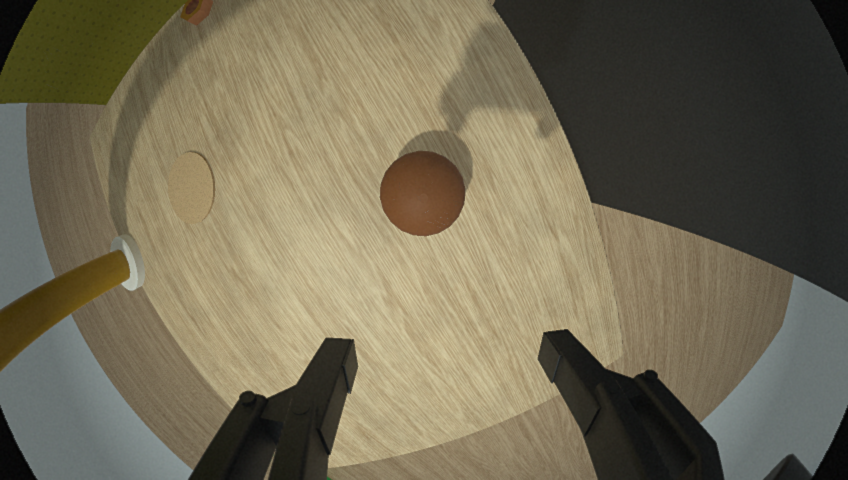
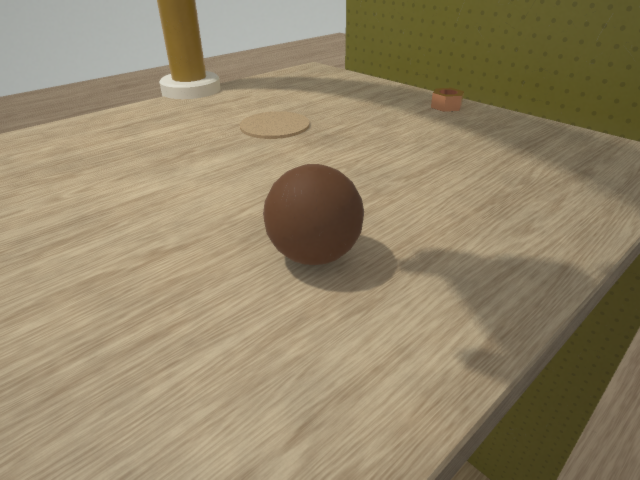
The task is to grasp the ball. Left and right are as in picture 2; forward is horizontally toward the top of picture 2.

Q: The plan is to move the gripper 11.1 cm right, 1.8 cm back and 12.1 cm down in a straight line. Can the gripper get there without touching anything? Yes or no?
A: Yes
